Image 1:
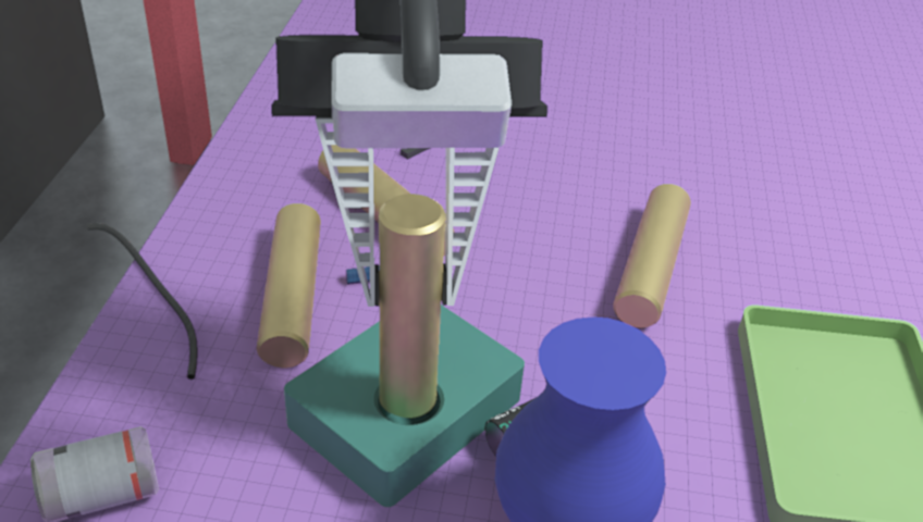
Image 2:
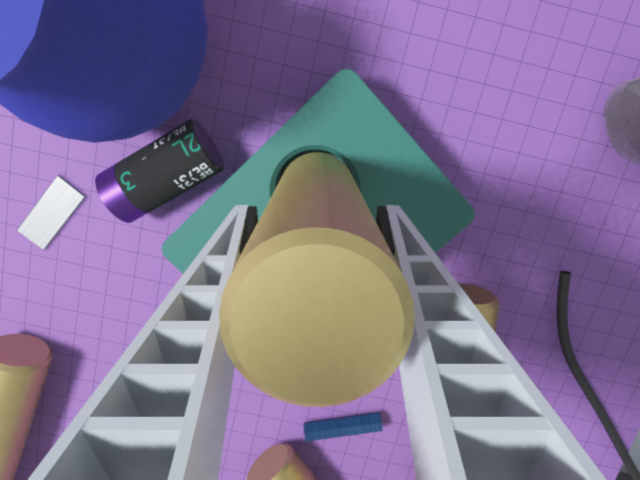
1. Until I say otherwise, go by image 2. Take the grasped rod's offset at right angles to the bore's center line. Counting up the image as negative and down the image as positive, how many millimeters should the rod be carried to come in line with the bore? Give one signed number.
+1.1 mm
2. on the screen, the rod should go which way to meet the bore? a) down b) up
a
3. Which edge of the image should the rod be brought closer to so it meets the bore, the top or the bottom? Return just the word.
bottom
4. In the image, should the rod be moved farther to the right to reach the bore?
No
